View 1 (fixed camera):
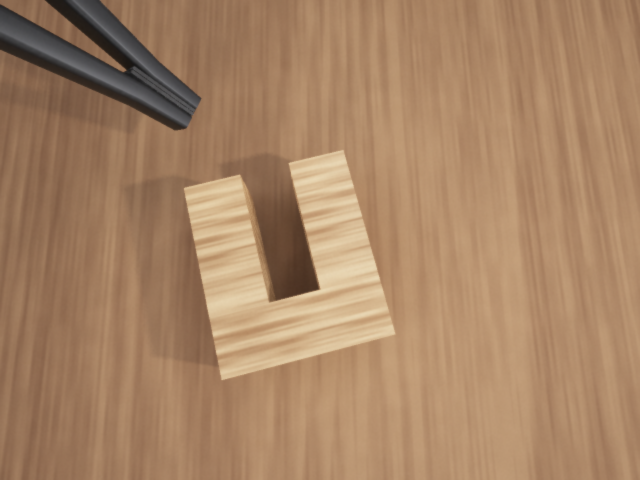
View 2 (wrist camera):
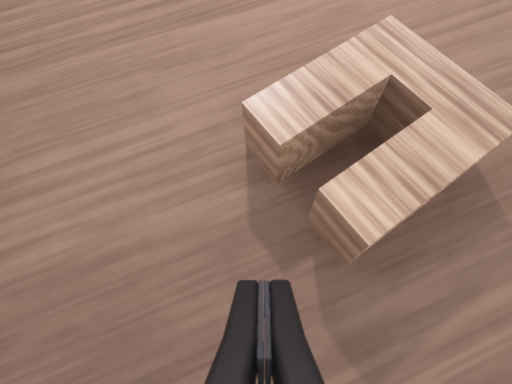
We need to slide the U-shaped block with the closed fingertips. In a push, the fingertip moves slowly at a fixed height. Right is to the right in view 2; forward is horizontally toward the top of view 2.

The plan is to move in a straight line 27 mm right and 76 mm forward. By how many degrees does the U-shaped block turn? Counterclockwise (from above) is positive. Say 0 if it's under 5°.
-23

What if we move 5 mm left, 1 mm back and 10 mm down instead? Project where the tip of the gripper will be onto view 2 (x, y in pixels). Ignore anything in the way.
(249, 305)

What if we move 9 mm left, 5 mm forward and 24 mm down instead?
(239, 292)

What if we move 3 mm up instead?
(263, 297)

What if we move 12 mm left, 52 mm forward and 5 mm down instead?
(232, 162)

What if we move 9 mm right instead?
(294, 298)
